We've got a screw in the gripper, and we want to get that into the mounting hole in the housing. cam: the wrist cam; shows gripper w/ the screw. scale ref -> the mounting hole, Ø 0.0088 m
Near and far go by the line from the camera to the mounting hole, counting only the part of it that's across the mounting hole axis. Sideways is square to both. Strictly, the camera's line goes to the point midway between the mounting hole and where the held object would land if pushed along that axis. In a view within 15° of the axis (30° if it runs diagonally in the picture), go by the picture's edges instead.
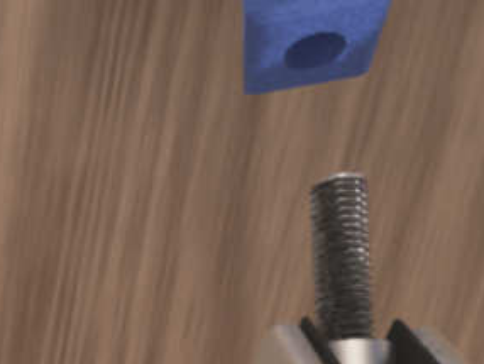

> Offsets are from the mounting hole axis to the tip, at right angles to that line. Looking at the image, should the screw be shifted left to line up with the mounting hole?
Yes
